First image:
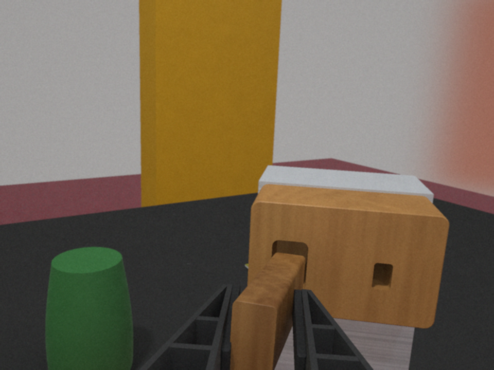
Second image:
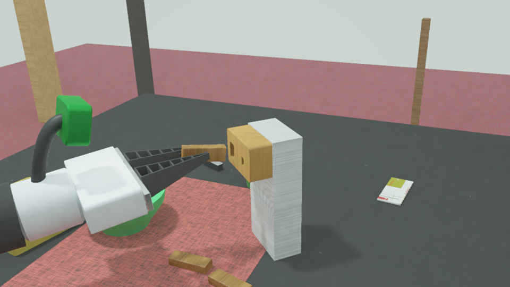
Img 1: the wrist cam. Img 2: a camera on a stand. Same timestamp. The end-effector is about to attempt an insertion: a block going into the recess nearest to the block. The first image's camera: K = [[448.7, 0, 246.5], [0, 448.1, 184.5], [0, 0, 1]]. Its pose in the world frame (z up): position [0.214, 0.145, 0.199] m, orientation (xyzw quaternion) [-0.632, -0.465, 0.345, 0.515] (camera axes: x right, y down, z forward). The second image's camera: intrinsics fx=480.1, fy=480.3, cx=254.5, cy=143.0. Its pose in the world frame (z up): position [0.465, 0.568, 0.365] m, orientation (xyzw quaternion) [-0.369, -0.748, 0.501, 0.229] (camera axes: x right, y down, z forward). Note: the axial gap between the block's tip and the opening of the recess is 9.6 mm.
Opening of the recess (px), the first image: (288, 267)
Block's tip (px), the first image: (287, 279)
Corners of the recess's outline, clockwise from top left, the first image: (272, 239), (308, 242), (304, 294), (269, 290)
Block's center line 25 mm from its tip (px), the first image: (273, 303)
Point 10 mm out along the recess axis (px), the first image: (286, 278)
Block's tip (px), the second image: (224, 152)
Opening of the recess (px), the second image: (232, 150)
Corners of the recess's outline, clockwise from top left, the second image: (229, 141), (233, 144), (234, 160), (230, 156)
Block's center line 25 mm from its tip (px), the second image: (204, 153)
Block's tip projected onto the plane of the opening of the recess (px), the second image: (232, 151)
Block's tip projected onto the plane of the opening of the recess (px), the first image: (289, 268)
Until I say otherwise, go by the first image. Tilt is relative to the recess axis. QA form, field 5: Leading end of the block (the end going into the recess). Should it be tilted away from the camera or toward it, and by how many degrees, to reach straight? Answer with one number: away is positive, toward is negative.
-7°
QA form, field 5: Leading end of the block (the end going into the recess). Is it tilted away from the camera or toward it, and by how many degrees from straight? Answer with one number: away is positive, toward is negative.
7°
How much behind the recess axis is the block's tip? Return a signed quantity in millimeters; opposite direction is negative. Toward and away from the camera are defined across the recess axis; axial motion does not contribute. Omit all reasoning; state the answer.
0
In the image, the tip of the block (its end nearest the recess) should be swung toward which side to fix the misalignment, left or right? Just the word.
left
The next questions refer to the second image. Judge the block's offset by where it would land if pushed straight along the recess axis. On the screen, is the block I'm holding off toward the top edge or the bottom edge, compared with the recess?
bottom
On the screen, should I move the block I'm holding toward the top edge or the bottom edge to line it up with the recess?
top
